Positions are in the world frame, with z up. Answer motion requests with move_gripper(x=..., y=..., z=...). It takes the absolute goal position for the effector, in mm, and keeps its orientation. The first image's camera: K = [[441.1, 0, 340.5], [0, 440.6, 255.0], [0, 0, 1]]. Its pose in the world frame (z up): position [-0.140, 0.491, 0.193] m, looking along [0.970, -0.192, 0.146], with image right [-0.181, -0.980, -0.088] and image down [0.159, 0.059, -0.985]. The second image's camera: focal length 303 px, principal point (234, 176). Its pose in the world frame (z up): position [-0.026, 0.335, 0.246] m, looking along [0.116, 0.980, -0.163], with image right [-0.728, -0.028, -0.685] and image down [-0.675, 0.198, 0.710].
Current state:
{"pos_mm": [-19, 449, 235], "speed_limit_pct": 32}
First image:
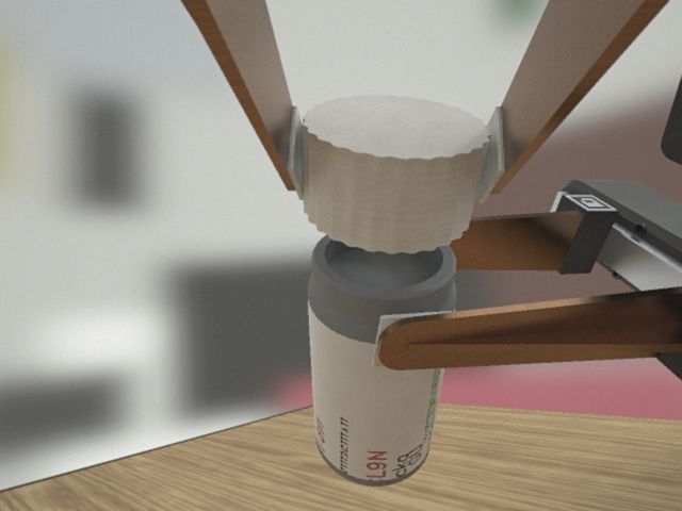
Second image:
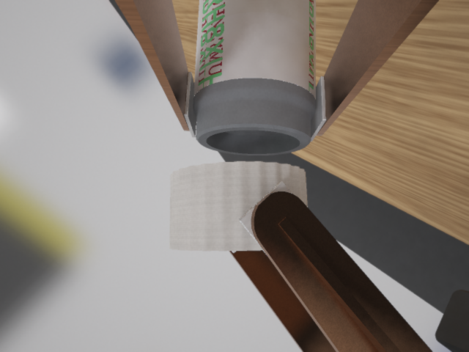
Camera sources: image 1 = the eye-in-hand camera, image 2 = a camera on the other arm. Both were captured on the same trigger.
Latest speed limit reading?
32%
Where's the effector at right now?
[-19, 449, 235]
